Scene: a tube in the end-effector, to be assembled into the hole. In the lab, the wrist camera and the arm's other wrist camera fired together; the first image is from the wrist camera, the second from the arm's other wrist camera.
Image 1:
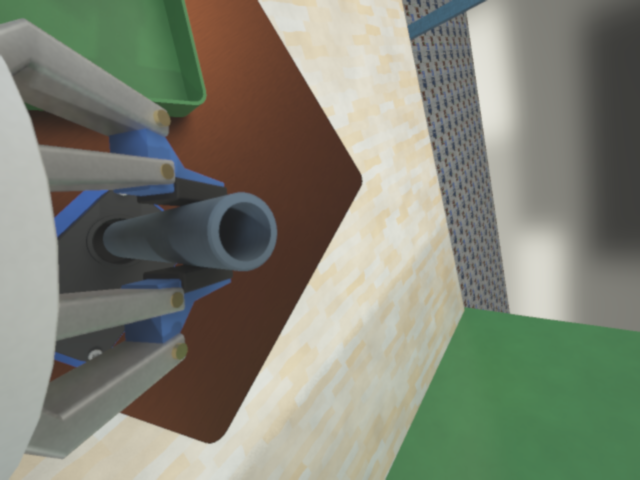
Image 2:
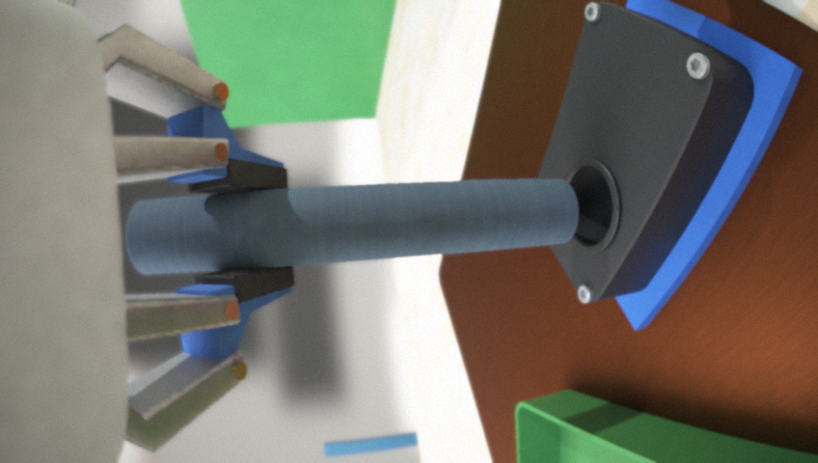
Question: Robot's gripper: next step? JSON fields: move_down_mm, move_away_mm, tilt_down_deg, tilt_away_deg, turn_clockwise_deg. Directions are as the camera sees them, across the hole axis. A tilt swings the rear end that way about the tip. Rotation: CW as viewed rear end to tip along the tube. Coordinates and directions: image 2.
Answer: {"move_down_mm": -1.3, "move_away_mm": 0.1, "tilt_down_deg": 0, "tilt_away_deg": 0, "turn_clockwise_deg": 0}
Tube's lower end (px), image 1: [125, 238]
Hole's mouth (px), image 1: [121, 241]
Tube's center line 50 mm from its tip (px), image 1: [151, 237]
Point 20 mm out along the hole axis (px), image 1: [129, 240]
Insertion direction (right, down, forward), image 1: [-0.72, 0.02, 0.69]
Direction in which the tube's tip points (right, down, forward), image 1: [-0.72, 0.02, 0.69]
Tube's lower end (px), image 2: [559, 211]
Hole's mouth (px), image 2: [586, 206]
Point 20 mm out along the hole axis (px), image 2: [540, 208]
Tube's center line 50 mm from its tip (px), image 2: [418, 219]
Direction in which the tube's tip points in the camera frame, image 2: [0.98, -0.07, 0.21]
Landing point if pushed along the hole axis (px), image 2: [586, 209]
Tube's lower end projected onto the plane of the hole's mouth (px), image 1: [120, 239]
